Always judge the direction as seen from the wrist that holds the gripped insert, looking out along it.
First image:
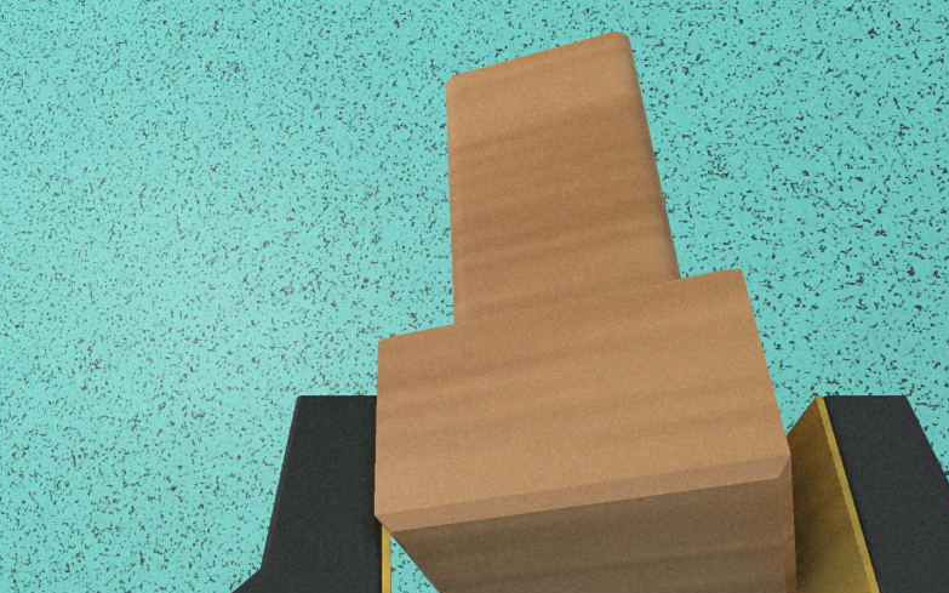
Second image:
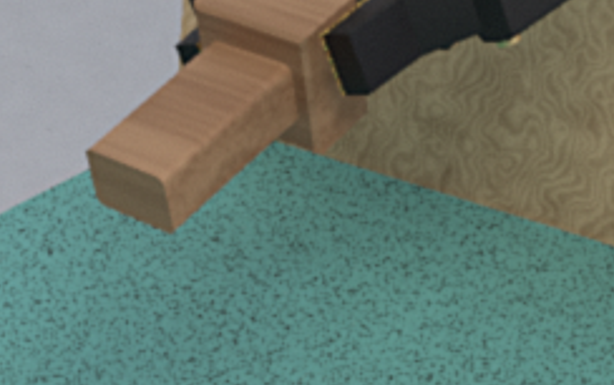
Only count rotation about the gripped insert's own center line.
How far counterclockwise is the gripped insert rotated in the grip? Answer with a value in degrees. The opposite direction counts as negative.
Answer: 20
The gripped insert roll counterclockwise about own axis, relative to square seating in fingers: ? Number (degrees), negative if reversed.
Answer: 20
